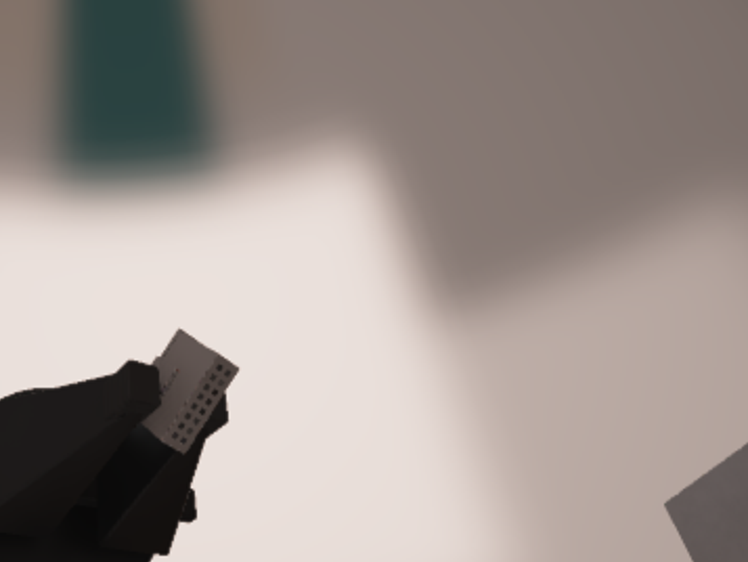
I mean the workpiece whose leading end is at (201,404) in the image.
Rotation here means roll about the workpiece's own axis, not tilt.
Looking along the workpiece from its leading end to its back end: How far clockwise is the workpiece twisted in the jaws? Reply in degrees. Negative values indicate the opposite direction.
+16
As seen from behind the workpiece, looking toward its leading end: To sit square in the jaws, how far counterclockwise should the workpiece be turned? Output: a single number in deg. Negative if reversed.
-16
